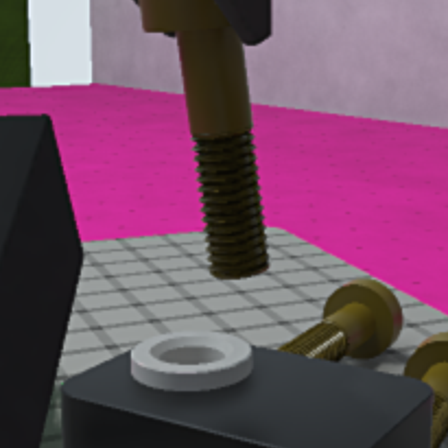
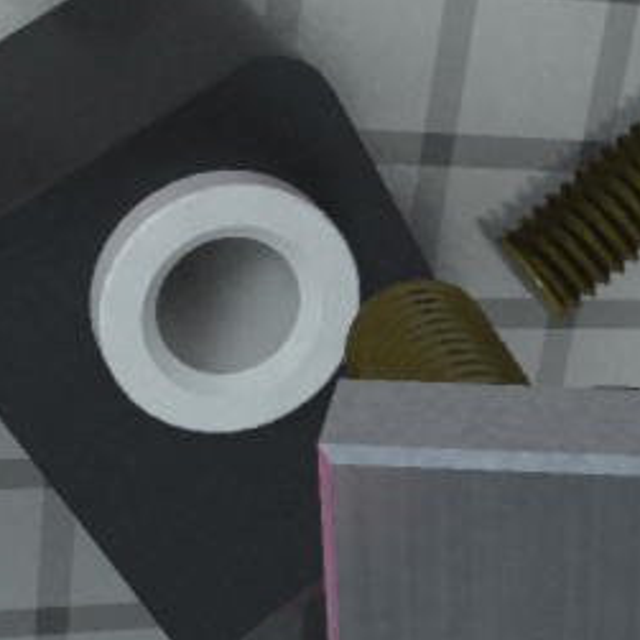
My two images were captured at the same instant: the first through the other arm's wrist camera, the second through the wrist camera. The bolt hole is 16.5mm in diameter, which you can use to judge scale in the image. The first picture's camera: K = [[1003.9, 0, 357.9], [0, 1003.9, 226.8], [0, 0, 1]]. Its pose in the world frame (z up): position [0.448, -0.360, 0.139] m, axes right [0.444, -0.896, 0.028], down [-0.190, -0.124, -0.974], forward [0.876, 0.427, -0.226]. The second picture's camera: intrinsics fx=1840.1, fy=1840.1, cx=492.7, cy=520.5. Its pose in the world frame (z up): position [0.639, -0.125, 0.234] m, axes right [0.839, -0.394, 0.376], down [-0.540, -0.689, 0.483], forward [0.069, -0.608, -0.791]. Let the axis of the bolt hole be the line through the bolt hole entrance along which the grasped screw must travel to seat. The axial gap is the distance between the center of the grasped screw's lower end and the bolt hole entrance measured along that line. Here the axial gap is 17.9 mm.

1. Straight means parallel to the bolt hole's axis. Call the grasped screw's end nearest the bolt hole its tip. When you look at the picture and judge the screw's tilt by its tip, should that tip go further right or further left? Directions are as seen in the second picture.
The tip should go further left.
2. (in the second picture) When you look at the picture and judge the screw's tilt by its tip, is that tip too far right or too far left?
The tip is too far right.
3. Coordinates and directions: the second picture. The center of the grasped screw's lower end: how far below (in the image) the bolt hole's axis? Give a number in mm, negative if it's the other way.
-1
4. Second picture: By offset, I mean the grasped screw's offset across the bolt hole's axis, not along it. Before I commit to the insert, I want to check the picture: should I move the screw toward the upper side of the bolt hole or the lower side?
Move it toward the lower side in the picture.
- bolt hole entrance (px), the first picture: (192, 349)
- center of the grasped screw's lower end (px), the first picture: (240, 270)
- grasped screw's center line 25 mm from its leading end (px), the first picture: (227, 174)
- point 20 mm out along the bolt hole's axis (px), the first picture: (191, 271)
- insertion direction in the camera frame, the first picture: [-0.03, 0.97, 0.23]
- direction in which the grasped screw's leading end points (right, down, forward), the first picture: [0.09, 0.96, 0.27]
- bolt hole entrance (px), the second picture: (233, 314)
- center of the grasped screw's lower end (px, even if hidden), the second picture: (415, 346)
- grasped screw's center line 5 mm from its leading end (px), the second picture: (426, 366)
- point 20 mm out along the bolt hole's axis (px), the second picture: (286, 391)
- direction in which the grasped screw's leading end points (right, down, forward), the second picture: [-0.26, -0.47, 0.84]
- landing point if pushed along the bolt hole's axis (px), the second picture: (361, 281)
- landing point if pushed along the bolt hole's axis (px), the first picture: (240, 337)
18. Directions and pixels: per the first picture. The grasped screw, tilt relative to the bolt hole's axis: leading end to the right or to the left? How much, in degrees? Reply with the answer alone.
right, 7°
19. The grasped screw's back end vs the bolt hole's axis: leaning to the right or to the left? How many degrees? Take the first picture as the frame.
left, 7°
